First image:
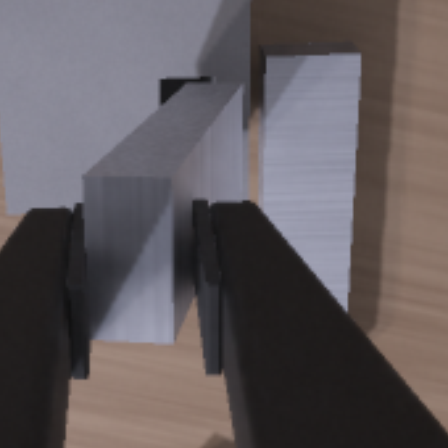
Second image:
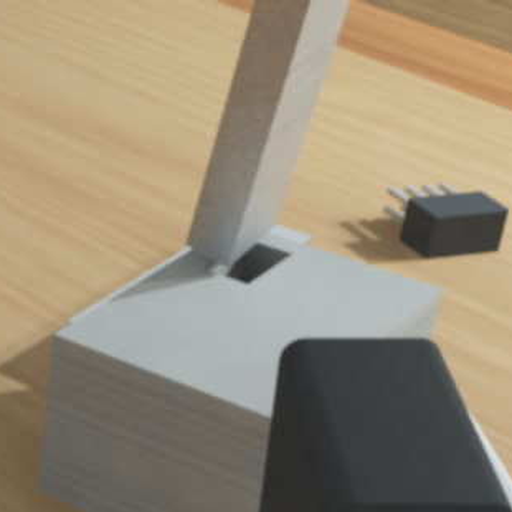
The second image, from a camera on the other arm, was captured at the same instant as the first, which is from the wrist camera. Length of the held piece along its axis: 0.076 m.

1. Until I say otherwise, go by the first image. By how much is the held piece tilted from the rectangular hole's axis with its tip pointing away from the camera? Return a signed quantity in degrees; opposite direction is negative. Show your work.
Tip at [215, 135]
50 mm back along its center line: [168, 203]
If it were straight, that would be at [244, 262]
The difference has a component of 66.9 px nearer to the camera
At about 7.06 px/mm, that's 66.9 / 7.06 = 9.5 mm
Its back end leans asin(9.5 / 50) = 11° that way, so its tip points further from the camera
Answer: +11

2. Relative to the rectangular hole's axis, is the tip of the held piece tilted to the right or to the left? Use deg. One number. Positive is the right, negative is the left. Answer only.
+9
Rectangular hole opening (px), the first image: [188, 128]
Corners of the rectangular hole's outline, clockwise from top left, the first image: [158, 78], [216, 76], [216, 177], [161, 179]
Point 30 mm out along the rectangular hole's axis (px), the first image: [198, 193]
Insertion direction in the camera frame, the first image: [0.02, -0.41, 0.91]
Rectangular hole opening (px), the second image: [248, 261]
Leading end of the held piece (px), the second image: [230, 235]
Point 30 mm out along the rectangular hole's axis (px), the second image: [274, 109]
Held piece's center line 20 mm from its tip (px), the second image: [257, 148]
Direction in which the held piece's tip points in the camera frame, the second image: [-0.12, 0.69, 0.72]
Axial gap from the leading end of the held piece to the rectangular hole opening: 4.0 mm
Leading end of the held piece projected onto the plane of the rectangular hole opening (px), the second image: [227, 254]
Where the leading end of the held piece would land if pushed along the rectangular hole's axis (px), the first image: [213, 128]

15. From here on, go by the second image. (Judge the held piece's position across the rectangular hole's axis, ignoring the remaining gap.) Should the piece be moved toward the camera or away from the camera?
toward the camera

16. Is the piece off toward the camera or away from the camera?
away from the camera

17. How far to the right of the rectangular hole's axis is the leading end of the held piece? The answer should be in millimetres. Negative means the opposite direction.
-4.0

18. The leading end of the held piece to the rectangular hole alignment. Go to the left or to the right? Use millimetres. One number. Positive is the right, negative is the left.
+4.0
